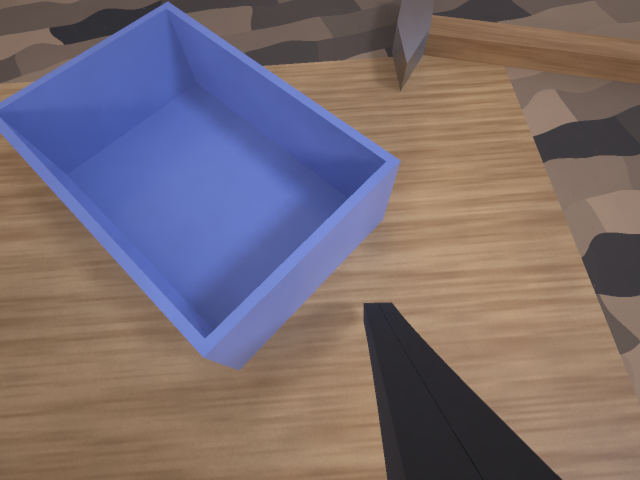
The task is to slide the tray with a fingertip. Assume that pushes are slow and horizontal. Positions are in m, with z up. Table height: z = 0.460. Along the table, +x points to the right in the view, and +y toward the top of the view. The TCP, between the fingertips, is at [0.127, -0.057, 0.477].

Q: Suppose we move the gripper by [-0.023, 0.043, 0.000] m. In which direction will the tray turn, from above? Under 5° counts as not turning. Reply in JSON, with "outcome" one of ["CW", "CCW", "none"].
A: {"outcome": "CCW"}

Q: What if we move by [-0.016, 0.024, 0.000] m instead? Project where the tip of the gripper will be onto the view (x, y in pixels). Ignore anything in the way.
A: [336, 258]

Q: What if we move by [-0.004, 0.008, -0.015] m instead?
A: [363, 302]

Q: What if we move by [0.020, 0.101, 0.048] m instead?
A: [424, 39]

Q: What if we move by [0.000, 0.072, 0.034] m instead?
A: [375, 120]

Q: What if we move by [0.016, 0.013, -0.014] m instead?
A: [405, 289]
